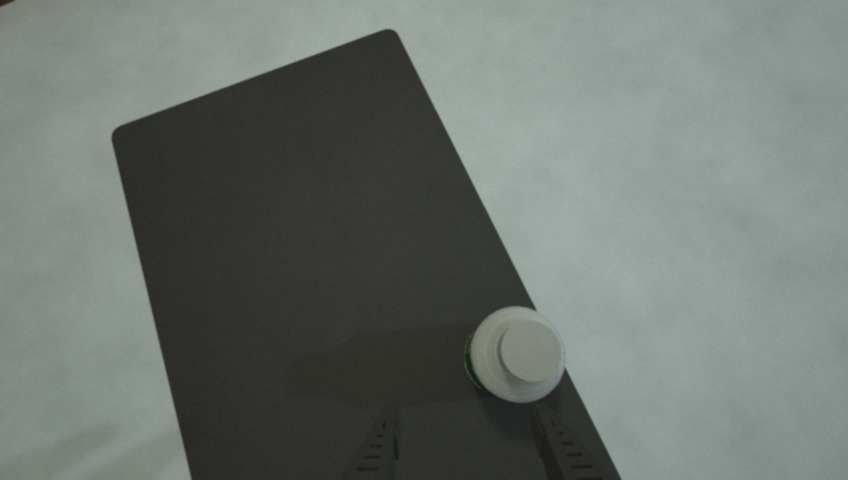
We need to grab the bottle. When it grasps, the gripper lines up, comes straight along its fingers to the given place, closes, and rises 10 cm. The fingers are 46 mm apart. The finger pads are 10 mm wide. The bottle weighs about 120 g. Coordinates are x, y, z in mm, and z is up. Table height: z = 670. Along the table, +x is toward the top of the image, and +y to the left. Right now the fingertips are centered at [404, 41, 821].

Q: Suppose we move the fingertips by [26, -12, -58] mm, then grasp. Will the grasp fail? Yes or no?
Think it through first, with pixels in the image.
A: Open fingertips: [434, 348] and [526, 346]
Their height above the table: 93 mm
Way in: a finger hits the bottle at [544, 378].
Answer: Yes

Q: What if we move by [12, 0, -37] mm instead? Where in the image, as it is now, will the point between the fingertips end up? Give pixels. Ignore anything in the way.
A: [459, 378]

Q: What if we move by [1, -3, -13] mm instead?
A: [471, 408]
